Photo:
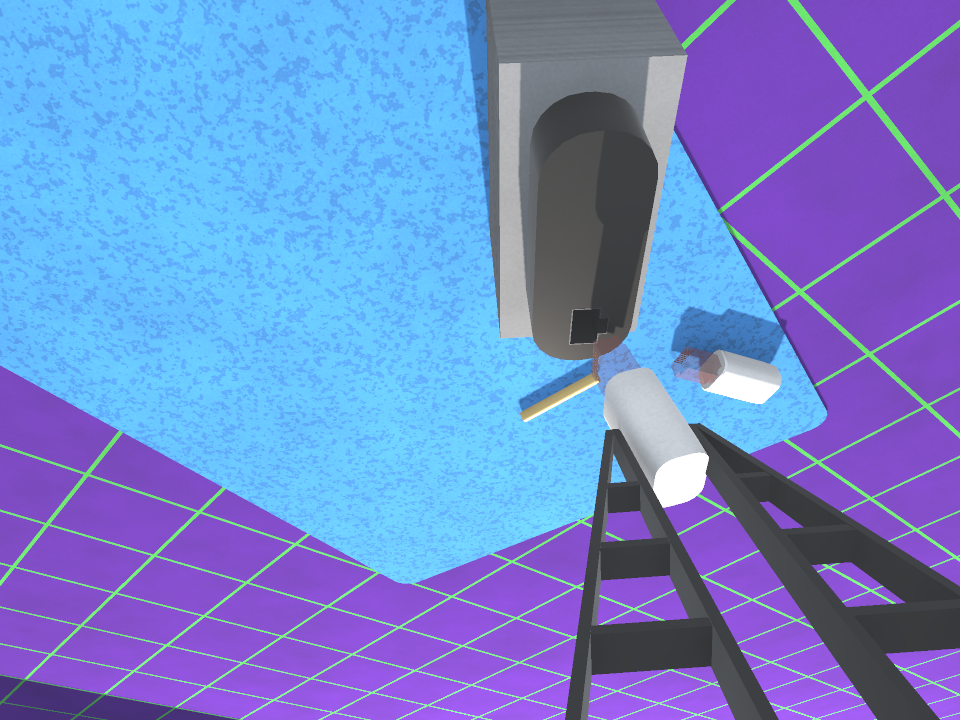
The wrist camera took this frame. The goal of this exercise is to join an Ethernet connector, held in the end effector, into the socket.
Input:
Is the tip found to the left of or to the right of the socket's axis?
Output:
right
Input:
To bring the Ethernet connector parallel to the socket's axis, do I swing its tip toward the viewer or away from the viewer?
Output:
toward
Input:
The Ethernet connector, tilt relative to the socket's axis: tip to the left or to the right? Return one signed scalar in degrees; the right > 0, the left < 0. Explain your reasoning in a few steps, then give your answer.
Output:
Tip at (604, 354)
30 mm back along its center line: (654, 438)
If it were straight, that would be at (626, 449)
The difference has a component of 29.5 px to the right
At about 4.49 px/mm, that's 29.5 / 4.49 = 6.6 mm
Its tail end leans asin(6.6 / 30) = 13° that way, so its tip points to the left
So: -13
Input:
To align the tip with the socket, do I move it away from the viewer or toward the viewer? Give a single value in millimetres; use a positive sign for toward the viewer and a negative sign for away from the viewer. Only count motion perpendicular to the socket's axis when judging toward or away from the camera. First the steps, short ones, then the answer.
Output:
Tip at (604, 354), socket at (585, 326)
Gap along the axis ≈ 4.4 mm
Pushed straight in, it lands at (601, 343)
Its miss has a component of 19.5 px away from the viewer
Scale that way ≈ 2.7 px/mm
Offset = 19.5 / 2.7 = 7.2 mm
So: 7.2
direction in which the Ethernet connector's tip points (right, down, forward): [-0.25, -0.63, 0.73]
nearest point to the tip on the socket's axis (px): (587, 338)
